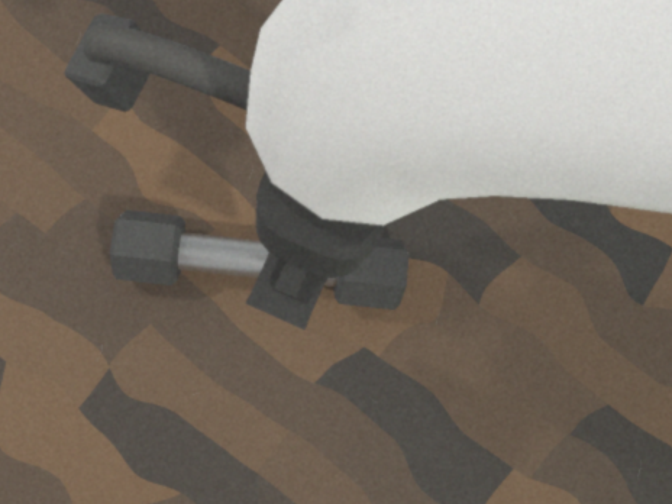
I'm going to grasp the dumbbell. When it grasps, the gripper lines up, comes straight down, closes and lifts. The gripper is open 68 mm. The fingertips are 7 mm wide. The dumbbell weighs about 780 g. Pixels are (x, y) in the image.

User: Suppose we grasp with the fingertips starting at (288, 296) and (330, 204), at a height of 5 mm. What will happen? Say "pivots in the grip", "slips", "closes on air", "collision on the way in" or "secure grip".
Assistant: pivots in the grip
